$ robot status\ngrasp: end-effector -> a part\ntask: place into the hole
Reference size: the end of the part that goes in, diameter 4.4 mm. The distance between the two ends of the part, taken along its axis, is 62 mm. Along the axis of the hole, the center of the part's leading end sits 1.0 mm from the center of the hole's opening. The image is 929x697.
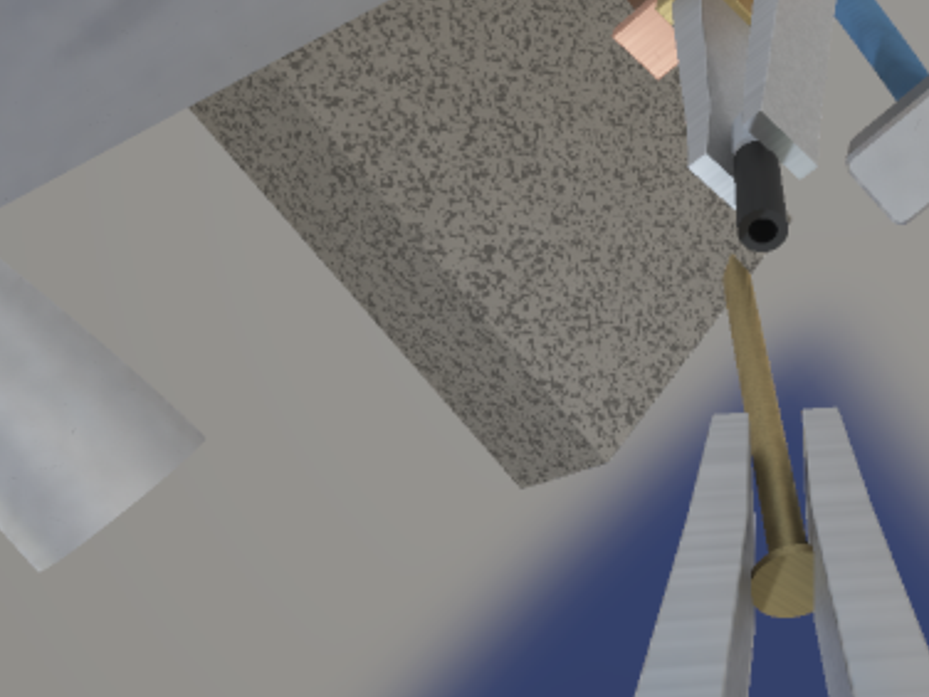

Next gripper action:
Swing the part's back end 5° left, pivoting on its tip. Move the part 5.1 mm right and 3.5 mm closer to the camera. Then guide it straight in.
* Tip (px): (732, 255)
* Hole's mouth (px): (762, 230)
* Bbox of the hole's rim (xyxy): [748, 218, 777, 243]
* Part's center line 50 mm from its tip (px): (778, 497)
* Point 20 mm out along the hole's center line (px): (770, 309)
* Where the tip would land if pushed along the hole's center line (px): (732, 251)
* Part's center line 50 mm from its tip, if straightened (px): (743, 505)
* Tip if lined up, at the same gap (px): (763, 234)
